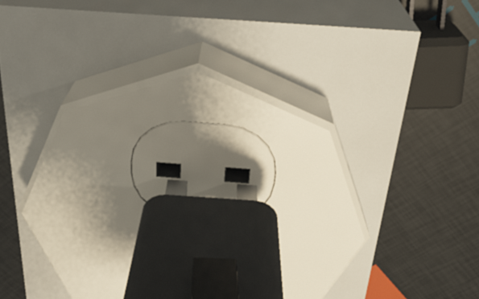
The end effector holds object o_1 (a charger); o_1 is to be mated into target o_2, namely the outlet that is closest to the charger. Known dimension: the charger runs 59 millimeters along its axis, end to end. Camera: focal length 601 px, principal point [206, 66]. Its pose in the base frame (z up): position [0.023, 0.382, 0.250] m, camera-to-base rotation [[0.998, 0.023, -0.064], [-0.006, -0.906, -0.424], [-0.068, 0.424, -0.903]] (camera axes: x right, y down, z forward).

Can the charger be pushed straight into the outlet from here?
No. Swing the charger's back end 3 deg toward the camera, pivoting on its leading end. Move the charger 0.003 m left and 0.003 m toward the camera. Then push it straight in.

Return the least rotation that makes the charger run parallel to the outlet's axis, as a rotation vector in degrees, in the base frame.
[-3, -1, 0]

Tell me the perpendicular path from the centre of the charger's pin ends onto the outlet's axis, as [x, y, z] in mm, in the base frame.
[-3.1, 3.6, 0.0]

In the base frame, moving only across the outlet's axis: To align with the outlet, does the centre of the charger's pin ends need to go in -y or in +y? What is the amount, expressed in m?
0.004 m +y

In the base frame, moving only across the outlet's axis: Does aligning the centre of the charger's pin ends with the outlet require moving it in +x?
no
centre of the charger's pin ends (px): [212, 186]
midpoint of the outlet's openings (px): [202, 172]
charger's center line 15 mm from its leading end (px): [209, 218]
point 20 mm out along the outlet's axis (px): [197, 213]
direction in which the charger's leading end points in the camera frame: [0.05, -0.47, 0.88]
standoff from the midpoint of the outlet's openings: 0.002 m
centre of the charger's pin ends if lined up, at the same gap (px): [202, 176]
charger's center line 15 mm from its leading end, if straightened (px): [209, 216]
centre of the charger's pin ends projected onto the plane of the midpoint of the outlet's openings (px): [212, 182]
